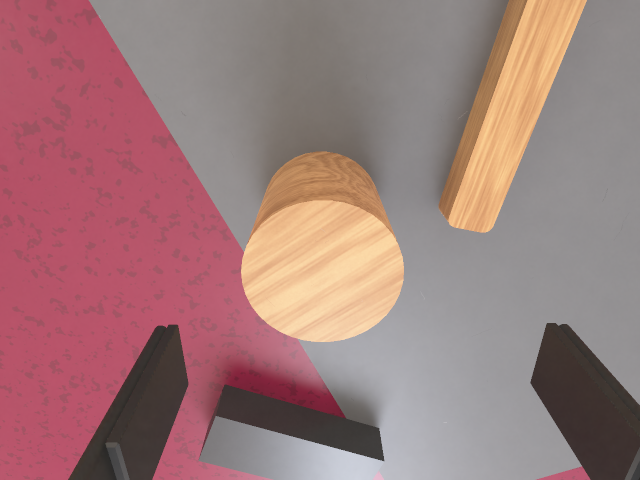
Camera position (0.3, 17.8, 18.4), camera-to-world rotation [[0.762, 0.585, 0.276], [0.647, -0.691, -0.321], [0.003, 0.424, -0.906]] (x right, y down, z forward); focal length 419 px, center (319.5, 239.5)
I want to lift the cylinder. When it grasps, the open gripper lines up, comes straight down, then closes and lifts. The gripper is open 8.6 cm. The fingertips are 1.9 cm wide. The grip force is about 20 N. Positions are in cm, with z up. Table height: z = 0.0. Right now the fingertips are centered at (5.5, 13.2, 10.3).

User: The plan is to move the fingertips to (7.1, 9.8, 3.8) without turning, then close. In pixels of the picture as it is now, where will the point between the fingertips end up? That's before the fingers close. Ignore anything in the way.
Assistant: (319, 318)

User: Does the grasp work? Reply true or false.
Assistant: false

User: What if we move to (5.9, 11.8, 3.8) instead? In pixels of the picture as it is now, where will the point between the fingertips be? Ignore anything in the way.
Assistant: (328, 270)

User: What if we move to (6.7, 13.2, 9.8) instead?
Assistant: (392, 363)
